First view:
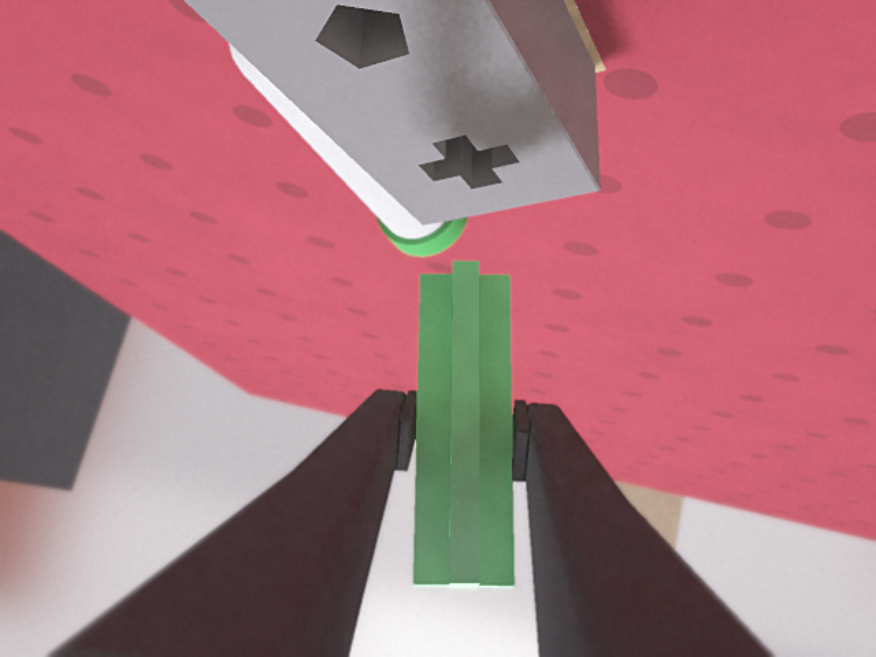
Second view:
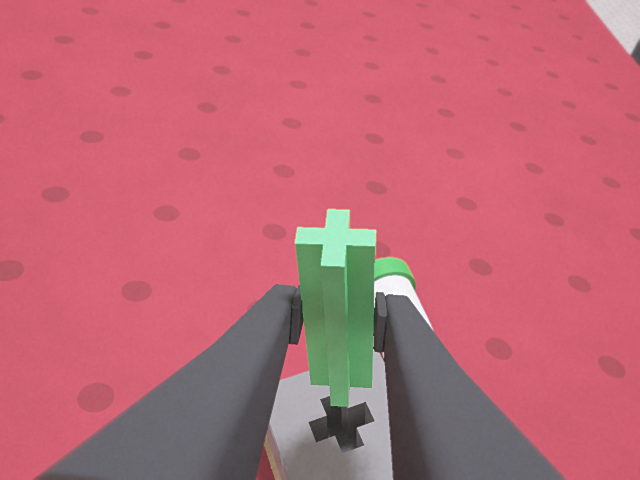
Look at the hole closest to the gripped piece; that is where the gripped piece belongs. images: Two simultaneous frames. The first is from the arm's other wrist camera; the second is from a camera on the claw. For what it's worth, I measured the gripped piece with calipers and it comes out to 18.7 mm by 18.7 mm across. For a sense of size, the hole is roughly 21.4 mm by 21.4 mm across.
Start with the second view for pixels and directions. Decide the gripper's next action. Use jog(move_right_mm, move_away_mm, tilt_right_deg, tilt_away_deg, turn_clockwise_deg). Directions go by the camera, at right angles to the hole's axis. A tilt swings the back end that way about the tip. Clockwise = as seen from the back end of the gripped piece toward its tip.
jog(-0.4, 0.8, 1, 0, -26)
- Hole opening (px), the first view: [468, 163]
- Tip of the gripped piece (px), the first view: [464, 279]
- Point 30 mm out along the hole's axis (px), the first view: [466, 287]
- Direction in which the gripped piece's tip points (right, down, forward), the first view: [0.01, -0.94, 0.34]
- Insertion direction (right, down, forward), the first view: [0.03, -0.94, 0.35]
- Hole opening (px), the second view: [341, 421]
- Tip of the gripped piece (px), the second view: [341, 378]
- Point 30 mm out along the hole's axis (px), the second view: [340, 373]
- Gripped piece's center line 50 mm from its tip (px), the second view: [337, 270]
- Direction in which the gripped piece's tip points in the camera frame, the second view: [0.05, 0.70, 0.71]
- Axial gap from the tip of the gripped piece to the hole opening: 28 mm
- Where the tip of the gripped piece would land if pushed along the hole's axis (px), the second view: [342, 423]
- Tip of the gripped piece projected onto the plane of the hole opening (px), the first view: [467, 161]

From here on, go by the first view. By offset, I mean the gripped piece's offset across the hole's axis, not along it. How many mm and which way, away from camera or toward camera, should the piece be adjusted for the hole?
1 mm away from the camera.

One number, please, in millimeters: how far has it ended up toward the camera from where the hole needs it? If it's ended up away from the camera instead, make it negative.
+1 mm
